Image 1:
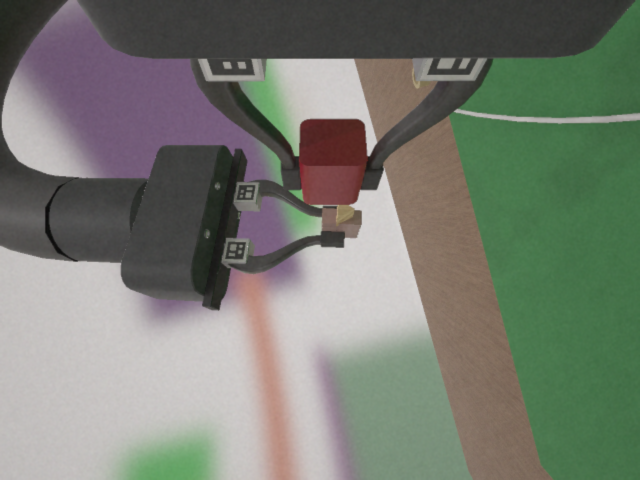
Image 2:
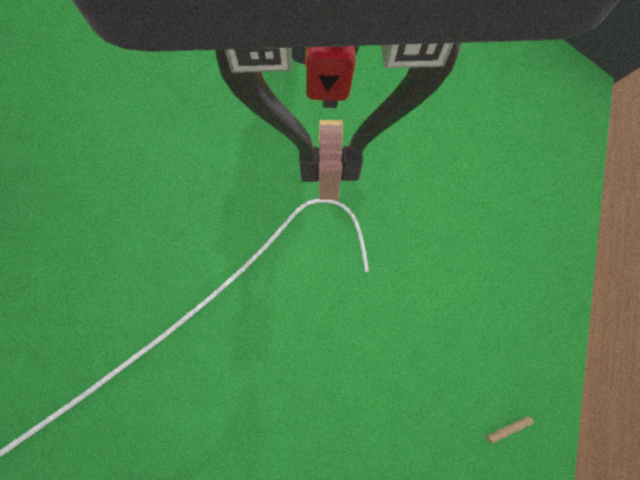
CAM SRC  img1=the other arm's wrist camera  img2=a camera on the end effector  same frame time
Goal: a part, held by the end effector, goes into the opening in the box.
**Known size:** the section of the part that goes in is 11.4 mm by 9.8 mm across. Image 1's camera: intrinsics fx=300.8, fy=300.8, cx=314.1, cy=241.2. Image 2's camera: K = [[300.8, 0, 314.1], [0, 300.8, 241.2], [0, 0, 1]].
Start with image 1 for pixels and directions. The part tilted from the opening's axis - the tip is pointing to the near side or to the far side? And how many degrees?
4° to the near side
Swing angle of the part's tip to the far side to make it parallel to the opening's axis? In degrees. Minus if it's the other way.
4
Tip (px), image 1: (343, 207)
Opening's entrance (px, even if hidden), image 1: (330, 184)
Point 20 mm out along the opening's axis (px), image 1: (329, 204)
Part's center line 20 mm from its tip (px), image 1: (341, 221)
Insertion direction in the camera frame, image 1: [-0.01, -0.38, -0.92]
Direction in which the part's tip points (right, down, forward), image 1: [-0.01, -0.32, -0.95]
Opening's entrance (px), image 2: (328, 81)
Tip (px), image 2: (330, 125)
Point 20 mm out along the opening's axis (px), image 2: (330, 108)
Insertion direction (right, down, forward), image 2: [-0.02, -0.90, 0.43]
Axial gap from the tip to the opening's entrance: 22 mm
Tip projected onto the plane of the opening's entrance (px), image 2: (328, 94)
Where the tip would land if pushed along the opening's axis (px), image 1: (347, 186)
